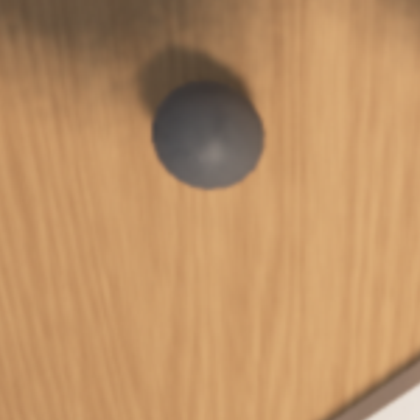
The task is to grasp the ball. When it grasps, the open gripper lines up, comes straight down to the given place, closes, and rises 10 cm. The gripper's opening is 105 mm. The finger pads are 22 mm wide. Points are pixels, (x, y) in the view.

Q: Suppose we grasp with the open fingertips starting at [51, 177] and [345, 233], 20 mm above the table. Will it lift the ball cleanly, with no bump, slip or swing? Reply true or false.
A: false
